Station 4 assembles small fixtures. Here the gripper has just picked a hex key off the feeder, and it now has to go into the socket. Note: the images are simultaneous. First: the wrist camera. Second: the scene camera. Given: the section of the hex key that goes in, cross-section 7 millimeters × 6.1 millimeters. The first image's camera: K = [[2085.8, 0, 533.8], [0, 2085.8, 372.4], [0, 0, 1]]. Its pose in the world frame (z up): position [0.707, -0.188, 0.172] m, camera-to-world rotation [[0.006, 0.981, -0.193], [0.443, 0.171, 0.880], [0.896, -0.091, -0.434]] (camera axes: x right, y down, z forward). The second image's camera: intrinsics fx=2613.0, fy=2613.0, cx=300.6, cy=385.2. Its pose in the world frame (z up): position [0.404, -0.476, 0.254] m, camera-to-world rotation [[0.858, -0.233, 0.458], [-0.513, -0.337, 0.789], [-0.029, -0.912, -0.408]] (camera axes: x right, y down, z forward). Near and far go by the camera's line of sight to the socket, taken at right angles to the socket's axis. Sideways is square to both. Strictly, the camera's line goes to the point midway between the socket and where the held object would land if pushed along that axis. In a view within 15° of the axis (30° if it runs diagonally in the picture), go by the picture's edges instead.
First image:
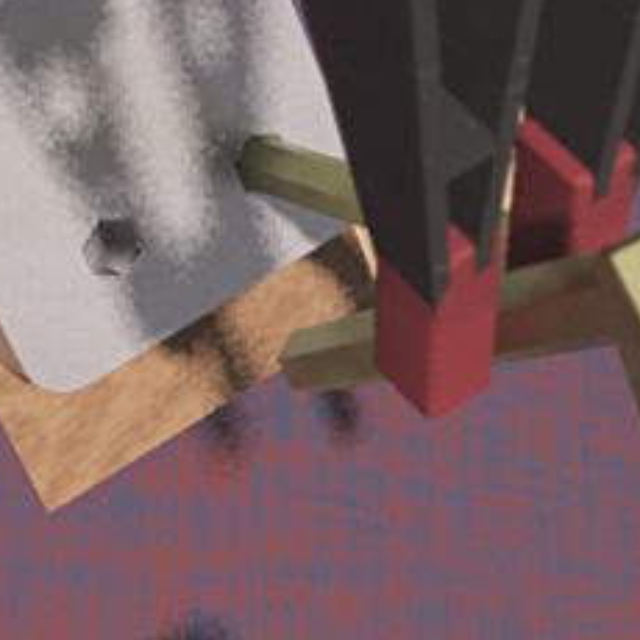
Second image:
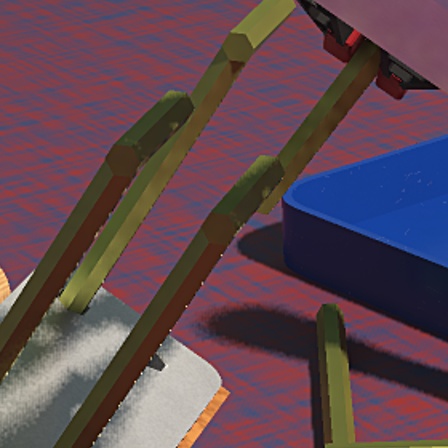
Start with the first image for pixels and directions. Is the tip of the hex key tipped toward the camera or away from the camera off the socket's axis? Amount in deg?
19° away
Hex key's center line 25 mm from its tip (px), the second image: (309, 138)
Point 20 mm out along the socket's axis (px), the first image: (188, 283)
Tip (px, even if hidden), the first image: (308, 360)
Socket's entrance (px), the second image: (152, 358)
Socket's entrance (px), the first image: (114, 249)
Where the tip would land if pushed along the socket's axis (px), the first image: (125, 273)
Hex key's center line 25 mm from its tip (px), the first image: (383, 344)
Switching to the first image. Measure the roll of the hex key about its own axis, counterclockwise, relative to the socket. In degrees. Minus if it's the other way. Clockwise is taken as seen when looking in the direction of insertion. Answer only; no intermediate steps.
-2
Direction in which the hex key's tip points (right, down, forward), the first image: [-0.37, 0.05, 0.93]
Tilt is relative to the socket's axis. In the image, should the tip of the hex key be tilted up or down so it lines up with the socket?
up
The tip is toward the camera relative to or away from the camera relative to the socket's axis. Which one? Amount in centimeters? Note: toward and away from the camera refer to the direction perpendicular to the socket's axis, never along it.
0.26 cm away
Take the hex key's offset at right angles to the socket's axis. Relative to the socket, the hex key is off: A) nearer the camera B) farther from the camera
B
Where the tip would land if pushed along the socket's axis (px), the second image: (157, 353)
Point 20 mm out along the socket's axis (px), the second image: (196, 293)
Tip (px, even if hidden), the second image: (259, 202)
